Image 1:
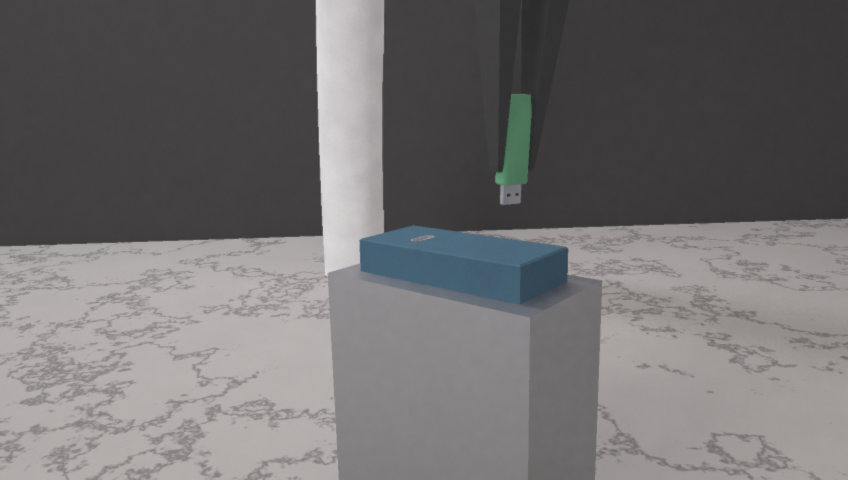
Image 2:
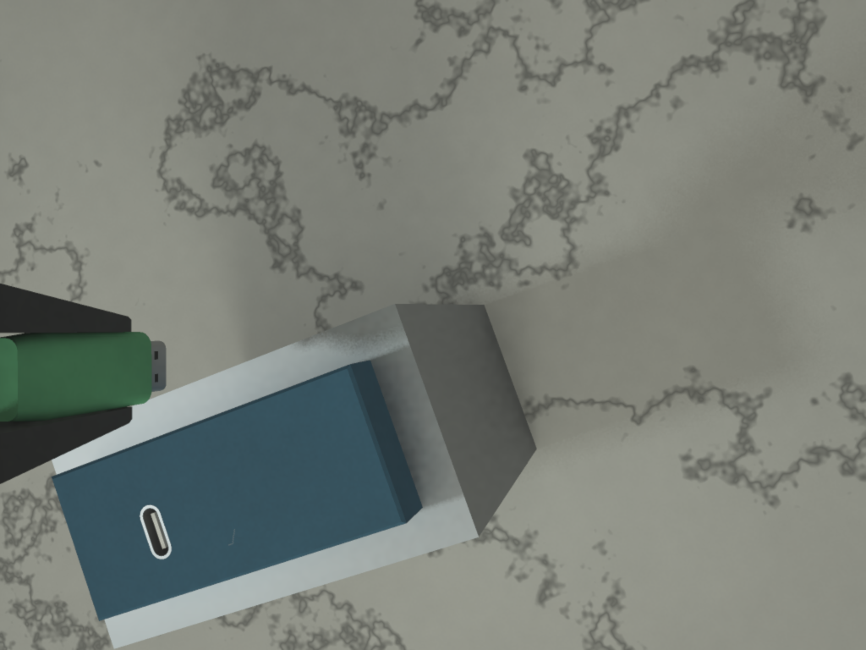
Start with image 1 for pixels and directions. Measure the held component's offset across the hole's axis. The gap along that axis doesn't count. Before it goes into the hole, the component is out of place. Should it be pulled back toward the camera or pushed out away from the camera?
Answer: Pulled back
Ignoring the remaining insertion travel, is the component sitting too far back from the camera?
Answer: Yes.
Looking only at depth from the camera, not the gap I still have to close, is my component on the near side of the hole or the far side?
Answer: It's on the far side.
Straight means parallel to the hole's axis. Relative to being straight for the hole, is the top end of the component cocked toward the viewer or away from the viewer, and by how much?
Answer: Toward the viewer, 2°
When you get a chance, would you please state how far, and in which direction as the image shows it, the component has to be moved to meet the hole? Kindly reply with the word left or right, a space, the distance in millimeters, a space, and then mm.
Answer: left 30 mm
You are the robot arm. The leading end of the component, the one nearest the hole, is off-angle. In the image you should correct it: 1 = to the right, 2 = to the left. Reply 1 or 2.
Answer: 1
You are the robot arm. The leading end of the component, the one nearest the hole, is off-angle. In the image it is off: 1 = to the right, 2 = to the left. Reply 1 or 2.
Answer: 2
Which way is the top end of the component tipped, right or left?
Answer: It's tipped right.
